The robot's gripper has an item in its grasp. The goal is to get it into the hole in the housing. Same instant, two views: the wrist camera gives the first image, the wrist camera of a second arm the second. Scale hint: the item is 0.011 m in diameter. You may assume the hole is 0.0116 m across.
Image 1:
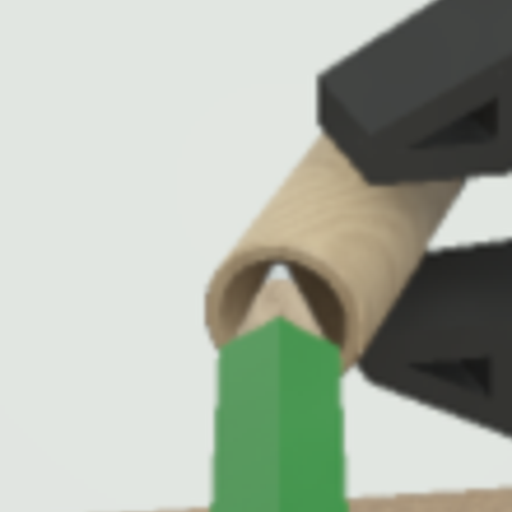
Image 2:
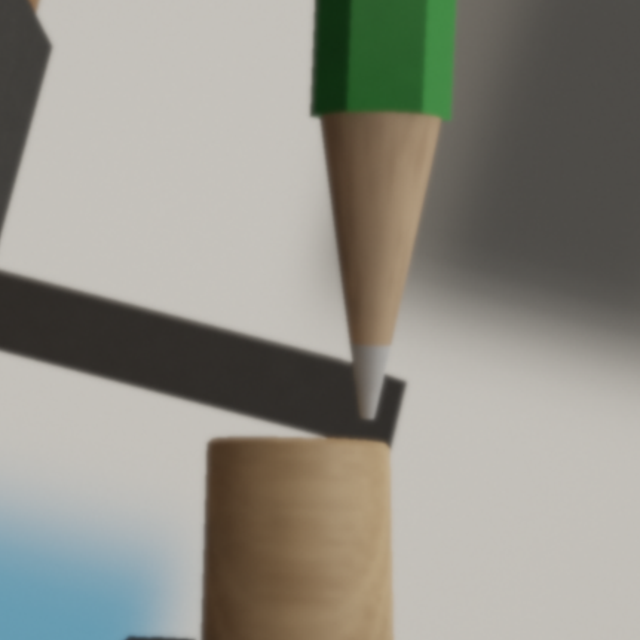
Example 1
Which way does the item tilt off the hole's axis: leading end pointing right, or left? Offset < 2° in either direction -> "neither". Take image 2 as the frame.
left

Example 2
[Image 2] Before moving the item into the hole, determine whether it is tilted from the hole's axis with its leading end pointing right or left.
left

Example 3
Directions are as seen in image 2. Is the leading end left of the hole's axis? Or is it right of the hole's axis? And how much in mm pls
right, 5 mm

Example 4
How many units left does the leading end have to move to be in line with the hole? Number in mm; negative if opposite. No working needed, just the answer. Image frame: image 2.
5

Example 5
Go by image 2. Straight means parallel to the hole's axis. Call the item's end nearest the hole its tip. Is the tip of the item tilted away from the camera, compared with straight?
Yes
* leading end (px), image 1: [279, 271]
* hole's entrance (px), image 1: [283, 320]
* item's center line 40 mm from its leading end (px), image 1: [279, 468]
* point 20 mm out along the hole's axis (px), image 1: [215, 417]
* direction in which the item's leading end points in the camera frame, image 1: [0.00, -0.34, 0.94]
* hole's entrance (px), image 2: [297, 441]
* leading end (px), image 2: [367, 417]
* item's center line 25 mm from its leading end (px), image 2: [380, 102]
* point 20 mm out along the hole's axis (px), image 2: [298, 201]
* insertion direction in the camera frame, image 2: [-0.04, 0.97, -0.25]
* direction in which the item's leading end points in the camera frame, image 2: [-0.04, 1.00, 0.02]
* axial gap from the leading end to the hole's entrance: 2 mm
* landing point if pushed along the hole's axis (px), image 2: [367, 443]
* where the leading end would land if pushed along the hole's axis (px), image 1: [285, 262]
